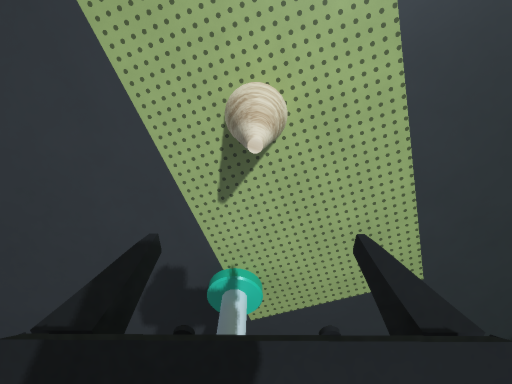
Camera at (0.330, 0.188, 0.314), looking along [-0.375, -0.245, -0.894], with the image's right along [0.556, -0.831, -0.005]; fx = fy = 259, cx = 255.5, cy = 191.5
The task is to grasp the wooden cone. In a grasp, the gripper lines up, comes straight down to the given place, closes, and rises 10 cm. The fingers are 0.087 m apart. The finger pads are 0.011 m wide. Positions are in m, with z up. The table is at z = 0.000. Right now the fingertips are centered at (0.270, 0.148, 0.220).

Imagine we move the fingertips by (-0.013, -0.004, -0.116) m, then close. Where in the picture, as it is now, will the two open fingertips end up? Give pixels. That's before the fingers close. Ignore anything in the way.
(202, 171) and (302, 171)

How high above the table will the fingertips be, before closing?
0.104 m

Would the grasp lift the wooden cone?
No

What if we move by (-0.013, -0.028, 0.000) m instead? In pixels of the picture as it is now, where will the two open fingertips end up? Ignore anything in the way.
(201, 285) and (377, 286)

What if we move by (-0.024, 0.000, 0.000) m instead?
(139, 274) and (319, 275)
